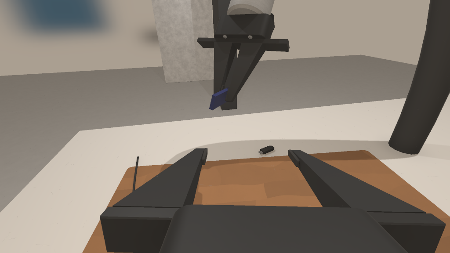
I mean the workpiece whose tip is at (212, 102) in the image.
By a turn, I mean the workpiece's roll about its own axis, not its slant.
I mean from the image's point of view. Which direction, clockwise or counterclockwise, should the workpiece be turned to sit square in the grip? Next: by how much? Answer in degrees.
16 degrees counterclockwise
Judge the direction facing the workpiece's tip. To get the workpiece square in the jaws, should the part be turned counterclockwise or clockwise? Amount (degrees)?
16 degrees counterclockwise
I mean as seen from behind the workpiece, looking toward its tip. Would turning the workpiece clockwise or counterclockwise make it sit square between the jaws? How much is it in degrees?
16 degrees clockwise
